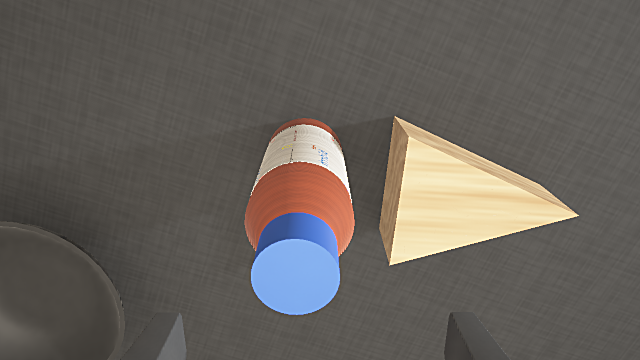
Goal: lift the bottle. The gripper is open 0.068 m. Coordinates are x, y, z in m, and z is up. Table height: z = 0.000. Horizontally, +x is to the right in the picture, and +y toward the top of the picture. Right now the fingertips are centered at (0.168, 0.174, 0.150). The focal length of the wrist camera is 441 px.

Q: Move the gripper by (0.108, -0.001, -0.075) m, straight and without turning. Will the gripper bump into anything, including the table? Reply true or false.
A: true

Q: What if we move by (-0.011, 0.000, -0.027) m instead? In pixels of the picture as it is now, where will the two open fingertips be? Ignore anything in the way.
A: (173, 275) and (388, 275)

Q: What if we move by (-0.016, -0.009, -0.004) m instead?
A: (133, 349) and (380, 348)

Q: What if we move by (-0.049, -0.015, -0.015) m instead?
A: (39, 340) and (265, 340)
